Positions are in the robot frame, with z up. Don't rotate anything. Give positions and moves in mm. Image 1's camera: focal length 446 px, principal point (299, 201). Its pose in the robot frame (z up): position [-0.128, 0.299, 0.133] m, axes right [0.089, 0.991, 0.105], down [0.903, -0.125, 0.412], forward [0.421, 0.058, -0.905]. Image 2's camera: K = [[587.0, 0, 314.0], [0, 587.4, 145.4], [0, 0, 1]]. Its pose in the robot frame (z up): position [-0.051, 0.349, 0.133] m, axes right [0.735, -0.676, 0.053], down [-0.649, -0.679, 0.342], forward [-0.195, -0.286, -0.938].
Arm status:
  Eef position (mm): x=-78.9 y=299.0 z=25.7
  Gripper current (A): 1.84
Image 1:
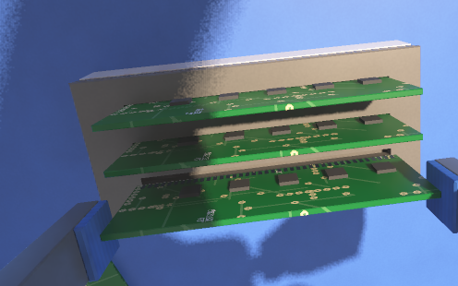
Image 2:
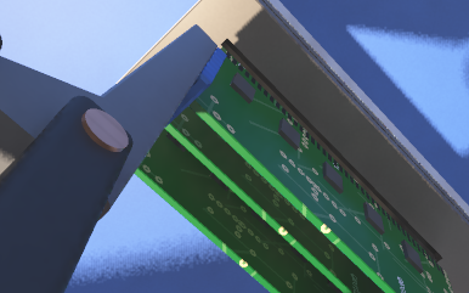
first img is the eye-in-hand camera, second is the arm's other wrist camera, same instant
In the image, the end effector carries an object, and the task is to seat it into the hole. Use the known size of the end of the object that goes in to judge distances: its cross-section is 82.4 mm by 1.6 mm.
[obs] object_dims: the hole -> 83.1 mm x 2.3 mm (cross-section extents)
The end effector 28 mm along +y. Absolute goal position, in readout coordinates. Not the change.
x=-78.9 y=327.0 z=25.7

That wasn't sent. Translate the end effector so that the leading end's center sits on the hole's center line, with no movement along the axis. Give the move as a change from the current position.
x=0.0 y=-0.1 z=0.0
